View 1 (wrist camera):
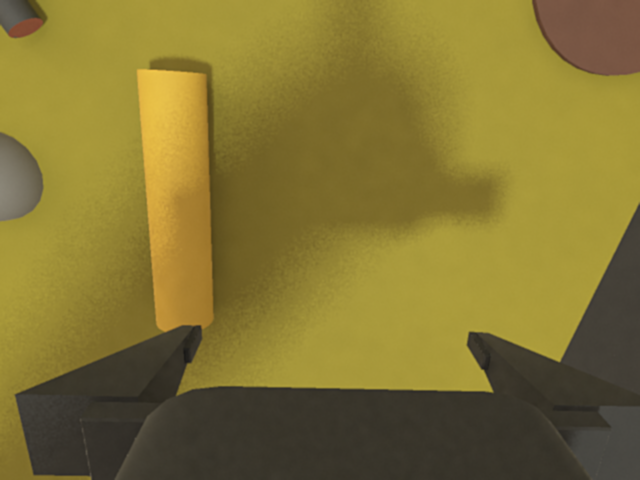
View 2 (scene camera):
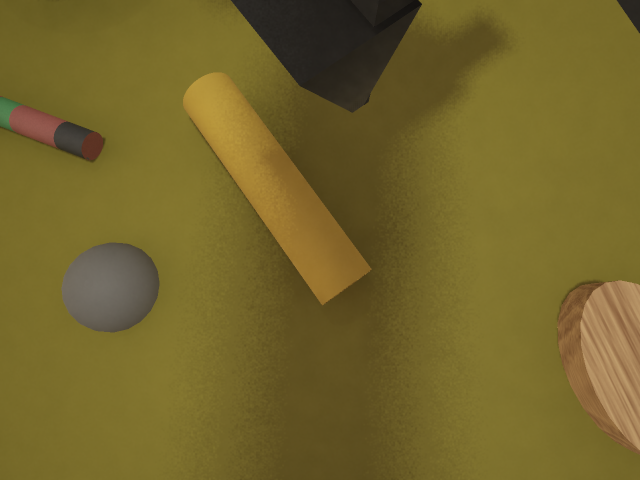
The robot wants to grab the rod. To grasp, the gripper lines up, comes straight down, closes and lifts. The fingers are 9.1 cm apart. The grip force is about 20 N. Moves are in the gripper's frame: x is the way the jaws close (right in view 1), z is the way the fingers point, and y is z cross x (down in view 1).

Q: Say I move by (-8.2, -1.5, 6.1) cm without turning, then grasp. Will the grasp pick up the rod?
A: No
